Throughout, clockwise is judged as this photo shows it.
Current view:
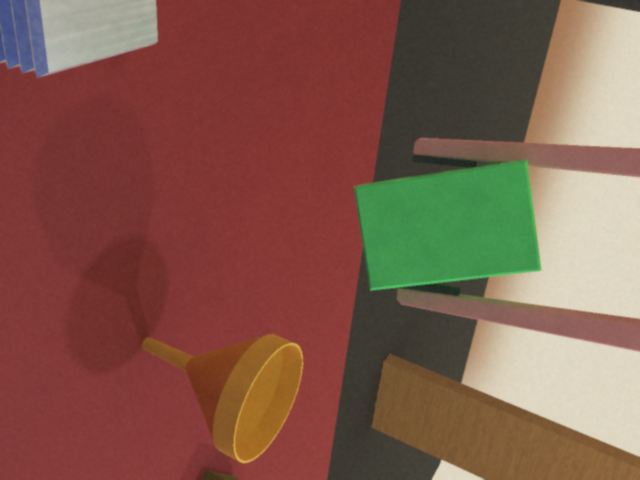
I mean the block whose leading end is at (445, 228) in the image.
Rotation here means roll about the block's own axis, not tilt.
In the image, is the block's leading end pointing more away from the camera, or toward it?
Toward
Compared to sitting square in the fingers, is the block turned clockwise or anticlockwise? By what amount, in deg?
Anticlockwise, 15°
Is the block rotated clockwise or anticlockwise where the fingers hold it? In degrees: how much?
Anticlockwise, 15°
